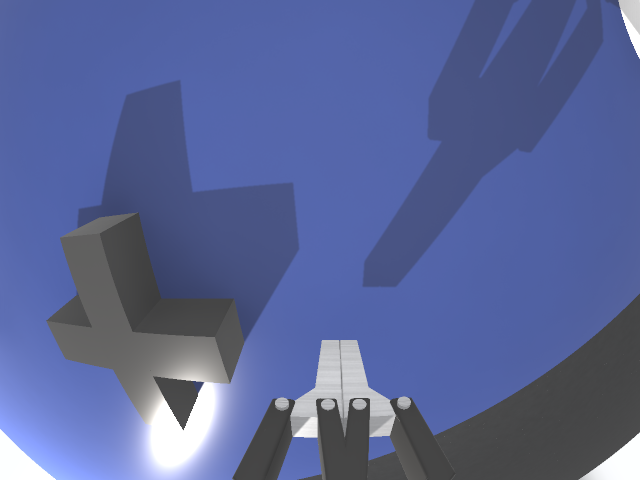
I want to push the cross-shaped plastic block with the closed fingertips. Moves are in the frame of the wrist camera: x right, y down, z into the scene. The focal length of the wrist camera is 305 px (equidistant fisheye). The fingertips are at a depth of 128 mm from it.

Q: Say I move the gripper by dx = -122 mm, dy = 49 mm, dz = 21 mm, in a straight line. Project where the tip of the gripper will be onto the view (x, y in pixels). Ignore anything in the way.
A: (137, 397)

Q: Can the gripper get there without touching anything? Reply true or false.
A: false
